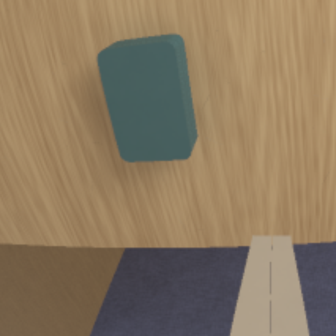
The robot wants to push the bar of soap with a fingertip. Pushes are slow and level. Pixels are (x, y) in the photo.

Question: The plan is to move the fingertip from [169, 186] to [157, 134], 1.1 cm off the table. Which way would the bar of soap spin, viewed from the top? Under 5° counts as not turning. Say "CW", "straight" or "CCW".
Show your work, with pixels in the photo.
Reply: In the photo, it goes mostly up.
The center of mass is at [149, 99].
The push's line passes through the center of mass.
Pushing up, through the center of mass, slides it with almost no turn.
Answer: straight
